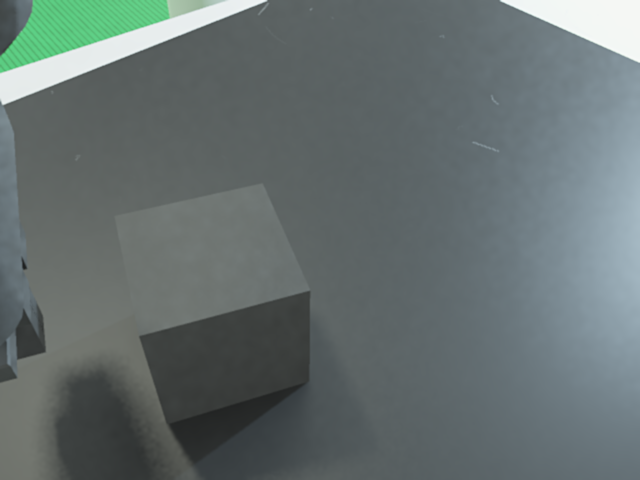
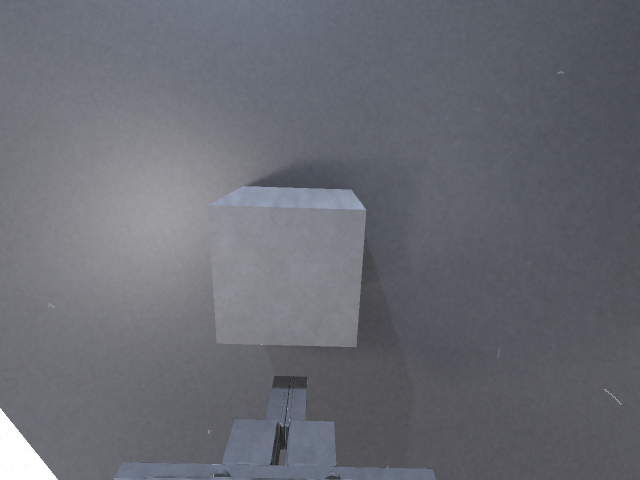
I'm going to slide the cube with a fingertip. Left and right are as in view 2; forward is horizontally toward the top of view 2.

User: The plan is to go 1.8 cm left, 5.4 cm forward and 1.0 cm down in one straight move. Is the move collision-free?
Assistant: No.
